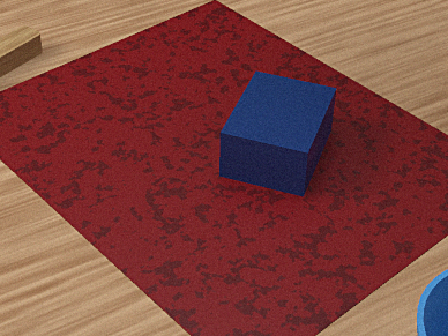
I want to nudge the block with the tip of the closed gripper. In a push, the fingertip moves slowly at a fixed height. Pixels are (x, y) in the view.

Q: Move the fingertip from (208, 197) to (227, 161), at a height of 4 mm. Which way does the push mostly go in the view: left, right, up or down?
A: up

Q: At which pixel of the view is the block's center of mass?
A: (278, 131)

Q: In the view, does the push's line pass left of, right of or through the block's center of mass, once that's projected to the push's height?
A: Left of it

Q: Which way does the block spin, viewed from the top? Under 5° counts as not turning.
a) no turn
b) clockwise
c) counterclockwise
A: b
